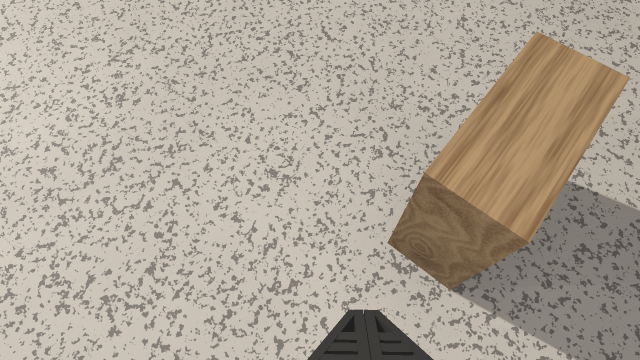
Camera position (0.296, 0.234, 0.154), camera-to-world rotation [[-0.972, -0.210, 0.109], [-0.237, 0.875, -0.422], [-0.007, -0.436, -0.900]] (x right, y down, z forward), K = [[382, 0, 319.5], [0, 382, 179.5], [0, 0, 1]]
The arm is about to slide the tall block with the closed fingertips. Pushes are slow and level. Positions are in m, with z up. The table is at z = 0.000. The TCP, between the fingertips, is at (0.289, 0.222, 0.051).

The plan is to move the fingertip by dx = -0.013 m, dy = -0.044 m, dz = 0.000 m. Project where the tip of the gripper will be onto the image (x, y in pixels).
(435, 179)

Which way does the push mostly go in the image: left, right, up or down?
up

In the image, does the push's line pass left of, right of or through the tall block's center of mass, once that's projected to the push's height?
Left of it

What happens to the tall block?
It slides, and turns clockwise by about 5° (seen from above).
